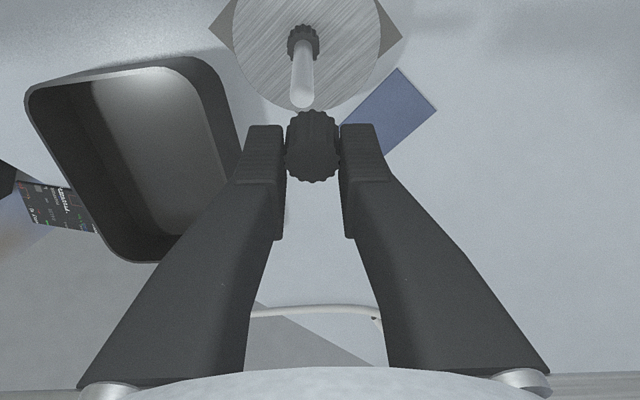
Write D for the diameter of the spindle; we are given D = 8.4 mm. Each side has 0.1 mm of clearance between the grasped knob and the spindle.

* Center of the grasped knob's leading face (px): [312, 132]
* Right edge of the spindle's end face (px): [314, 96]
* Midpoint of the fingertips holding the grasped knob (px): [312, 153]
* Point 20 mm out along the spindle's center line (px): [301, 124]

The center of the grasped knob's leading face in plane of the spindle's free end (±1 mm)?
No
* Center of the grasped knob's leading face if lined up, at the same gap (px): [301, 129]
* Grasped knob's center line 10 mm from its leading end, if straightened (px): [313, 150]
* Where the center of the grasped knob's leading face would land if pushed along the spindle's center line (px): [312, 99]

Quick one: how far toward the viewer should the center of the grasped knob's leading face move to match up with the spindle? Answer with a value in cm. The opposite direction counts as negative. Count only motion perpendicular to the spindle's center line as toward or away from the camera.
0.10

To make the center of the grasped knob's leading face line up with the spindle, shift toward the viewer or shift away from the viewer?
Toward

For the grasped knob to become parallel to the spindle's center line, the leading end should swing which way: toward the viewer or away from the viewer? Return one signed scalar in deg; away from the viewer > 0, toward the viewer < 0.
7

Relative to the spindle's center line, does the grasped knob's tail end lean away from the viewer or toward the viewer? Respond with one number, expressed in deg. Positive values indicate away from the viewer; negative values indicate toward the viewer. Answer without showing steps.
7
